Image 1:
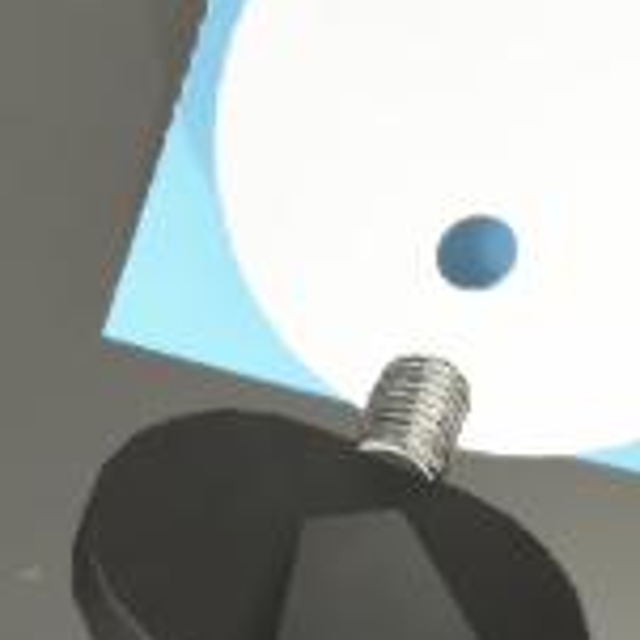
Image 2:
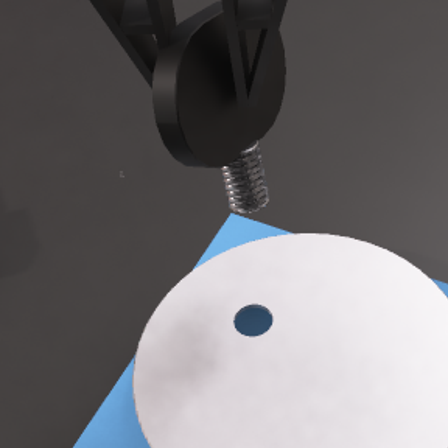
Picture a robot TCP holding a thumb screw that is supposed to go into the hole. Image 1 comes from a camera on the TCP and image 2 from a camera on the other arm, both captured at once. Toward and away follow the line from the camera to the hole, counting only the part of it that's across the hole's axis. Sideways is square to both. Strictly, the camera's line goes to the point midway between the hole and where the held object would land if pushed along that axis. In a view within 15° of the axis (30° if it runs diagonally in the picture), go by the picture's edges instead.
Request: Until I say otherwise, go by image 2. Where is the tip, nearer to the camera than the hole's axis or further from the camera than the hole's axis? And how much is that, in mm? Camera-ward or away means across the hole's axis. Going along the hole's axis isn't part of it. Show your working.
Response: Image 2: tip at [249, 203], hole at [253, 320]
Image 1: tip at [425, 389], hole at [477, 253]
Let g be the gap along the axis, d the offset away from image 2's camera, and s the offset to the right in image 2
s ≈ 3.5 mm
In image 2 it looks 27.3 mm out along the axis: 0.58 g + 0.81 d - 0.01 s = 27.3
In image 1 it looks -9.3 mm across the axis (right is positive): -1.0 d + 0.09 s = -9.3
Solving: g = 33.7 mm, d = 9.6 mm
Final answer: Further, 9.6 mm

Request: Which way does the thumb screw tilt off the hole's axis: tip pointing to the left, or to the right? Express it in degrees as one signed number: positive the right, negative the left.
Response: 3

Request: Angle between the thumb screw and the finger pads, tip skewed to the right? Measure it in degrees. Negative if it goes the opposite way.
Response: 7

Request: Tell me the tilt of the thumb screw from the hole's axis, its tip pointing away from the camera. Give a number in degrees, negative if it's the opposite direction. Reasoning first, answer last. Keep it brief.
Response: If it were straight, the thumb screw would be seen about 43° from end-on
It's seen about 65° from end-on
Its rear end leans 65 - 43 = 22° further from the camera, so its tip points nearer to the camera
Final answer: -22
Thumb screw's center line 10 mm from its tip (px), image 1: [398, 452]
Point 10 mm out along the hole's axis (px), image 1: [491, 290]
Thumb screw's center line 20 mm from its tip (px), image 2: [233, 124]
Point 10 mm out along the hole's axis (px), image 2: [249, 297]
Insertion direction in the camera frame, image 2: [0.10, 0.58, 0.81]
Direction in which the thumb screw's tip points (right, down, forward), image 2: [0.18, 0.83, 0.52]
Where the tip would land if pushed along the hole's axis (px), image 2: [262, 288]
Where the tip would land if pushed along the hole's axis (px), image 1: [391, 251]

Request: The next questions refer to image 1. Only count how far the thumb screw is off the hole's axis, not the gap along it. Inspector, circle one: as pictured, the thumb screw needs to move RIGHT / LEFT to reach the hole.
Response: Right
